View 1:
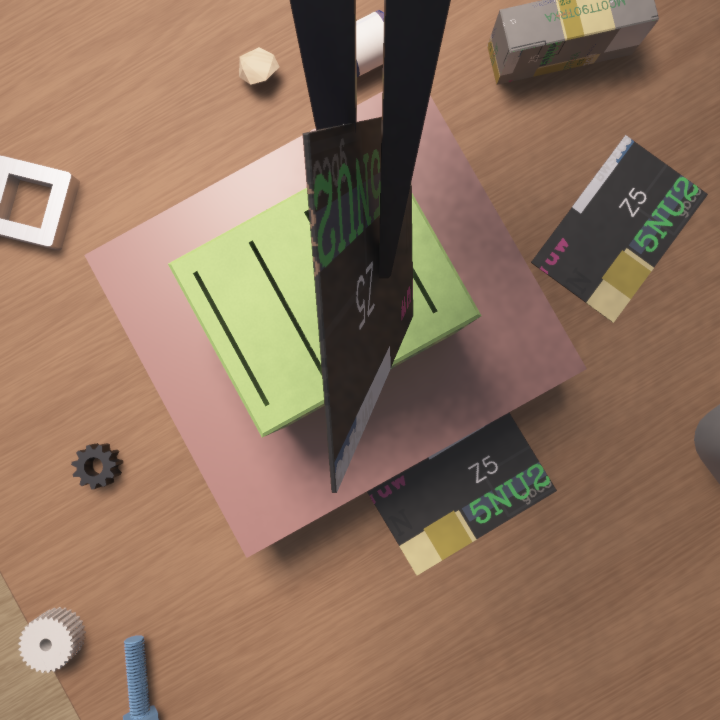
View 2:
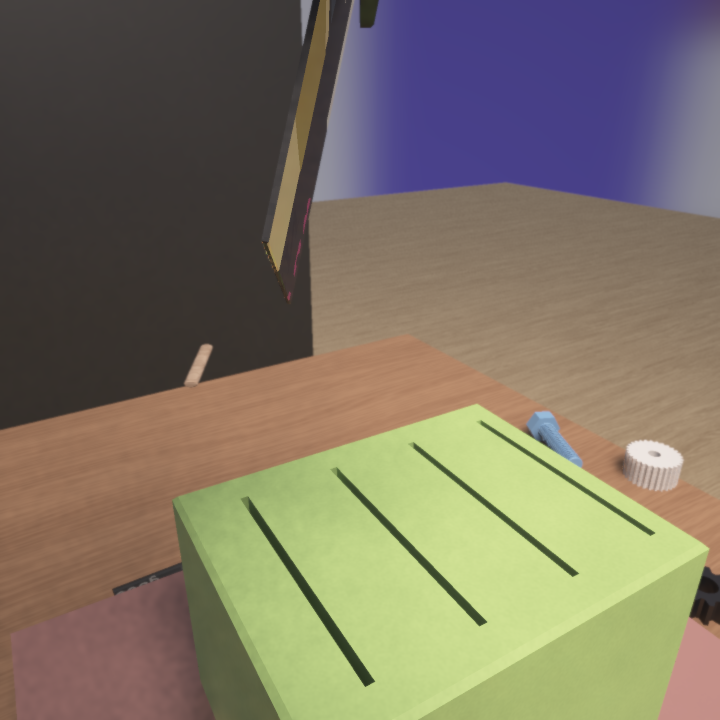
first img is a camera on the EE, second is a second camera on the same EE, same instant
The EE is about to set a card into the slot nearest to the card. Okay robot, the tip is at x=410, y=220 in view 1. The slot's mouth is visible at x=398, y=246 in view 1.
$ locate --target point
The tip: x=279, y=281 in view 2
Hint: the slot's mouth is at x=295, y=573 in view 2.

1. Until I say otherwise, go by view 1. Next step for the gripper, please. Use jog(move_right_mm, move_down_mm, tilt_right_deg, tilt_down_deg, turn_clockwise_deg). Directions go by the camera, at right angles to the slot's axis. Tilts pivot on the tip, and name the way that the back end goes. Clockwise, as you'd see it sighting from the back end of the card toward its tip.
jog(-0.5, -6.5, 12, -26, -29)
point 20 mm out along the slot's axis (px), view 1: x=401, y=231
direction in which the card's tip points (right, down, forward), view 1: [0.22, -0.40, 0.89]
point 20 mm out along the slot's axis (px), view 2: x=290, y=486
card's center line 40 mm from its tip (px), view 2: x=329, y=46
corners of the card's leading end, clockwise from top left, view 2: x=262, y=244, x=269, y=246, x=290, y=303, x=286, y=302
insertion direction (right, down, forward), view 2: [0.00, 0.91, 0.42]
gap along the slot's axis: 56 mm
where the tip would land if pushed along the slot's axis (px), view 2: x=295, y=550
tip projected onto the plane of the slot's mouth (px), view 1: x=399, y=263
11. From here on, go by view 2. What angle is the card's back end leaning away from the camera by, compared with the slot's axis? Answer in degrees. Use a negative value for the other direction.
25
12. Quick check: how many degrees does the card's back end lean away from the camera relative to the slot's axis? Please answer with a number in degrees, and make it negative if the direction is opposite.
25
